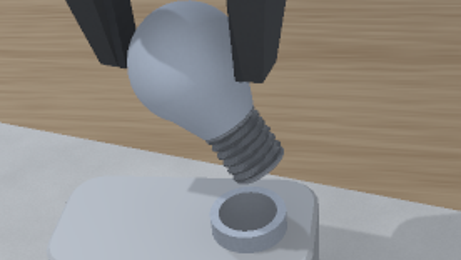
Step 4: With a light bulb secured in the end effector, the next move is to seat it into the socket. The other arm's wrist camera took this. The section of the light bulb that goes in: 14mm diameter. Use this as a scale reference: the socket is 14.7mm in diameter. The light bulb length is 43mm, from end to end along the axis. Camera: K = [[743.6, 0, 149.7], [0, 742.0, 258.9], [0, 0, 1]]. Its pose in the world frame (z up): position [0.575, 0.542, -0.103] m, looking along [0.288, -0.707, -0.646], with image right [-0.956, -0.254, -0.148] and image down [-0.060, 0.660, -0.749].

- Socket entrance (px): (247, 211)
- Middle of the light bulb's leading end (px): (260, 166)
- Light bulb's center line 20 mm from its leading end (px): (212, 99)
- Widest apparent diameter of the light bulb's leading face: 58 px
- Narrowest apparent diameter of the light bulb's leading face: 21 px
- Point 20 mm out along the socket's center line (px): (241, 147)
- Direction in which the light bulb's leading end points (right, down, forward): [0.60, 0.71, 0.37]
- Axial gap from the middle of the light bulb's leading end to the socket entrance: 14.9 mm
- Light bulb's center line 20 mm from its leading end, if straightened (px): (254, 94)
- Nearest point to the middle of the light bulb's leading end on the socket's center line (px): (242, 164)
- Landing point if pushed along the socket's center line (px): (264, 213)
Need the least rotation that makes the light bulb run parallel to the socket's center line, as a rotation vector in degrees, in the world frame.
[-7, -30, 2]
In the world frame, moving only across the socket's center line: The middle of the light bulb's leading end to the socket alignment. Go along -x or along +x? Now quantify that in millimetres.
4.2 mm +x
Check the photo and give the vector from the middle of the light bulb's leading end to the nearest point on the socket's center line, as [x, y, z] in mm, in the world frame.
[4.2, -0.5, 0.0]
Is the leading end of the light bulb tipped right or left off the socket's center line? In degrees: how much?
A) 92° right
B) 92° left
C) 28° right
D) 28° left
C
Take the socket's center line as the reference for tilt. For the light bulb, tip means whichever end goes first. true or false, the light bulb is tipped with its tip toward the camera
true
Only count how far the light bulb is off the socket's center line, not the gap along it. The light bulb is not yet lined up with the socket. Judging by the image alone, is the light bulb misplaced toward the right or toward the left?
Toward the right
